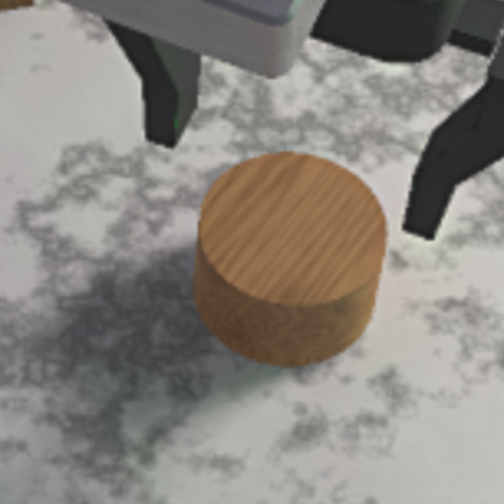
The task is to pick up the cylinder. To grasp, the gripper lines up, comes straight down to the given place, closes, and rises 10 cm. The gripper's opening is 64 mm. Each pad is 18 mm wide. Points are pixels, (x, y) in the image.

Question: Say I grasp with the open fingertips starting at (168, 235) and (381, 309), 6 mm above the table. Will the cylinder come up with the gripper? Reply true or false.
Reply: true
